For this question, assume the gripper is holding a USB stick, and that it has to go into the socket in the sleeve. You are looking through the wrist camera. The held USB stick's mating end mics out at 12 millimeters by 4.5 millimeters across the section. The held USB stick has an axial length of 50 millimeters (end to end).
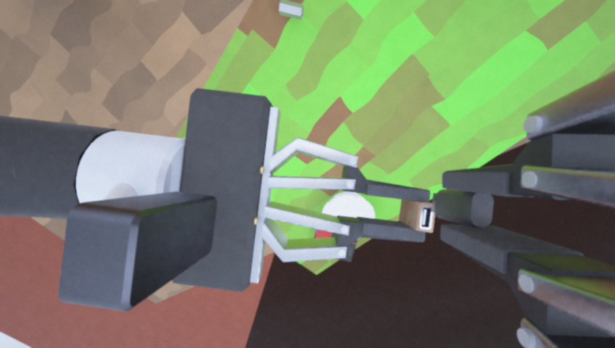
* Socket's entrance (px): [426, 217]
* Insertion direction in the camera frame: [0.03, -0.01, 1.00]
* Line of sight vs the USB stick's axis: 21°
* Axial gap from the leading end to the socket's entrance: 0.0015 m
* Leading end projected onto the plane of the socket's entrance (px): [434, 202]
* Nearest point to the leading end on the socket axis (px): [427, 218]
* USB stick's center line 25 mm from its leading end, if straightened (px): [457, 208]

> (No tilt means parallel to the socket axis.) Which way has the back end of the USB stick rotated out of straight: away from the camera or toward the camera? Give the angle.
Toward the camera, 5°

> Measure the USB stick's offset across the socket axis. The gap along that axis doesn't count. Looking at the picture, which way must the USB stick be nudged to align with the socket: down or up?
Down

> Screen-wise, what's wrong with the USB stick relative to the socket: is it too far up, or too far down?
It's too far up on the screen.

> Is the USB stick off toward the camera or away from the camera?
away from the camera
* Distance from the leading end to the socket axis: 0.0107 m
